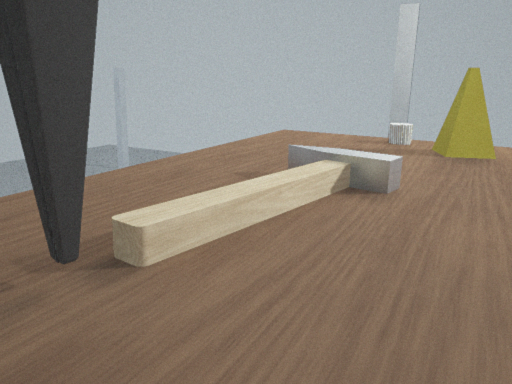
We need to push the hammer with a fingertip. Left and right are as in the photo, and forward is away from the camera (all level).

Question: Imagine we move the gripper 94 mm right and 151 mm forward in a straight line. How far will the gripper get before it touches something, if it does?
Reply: About 22 mm
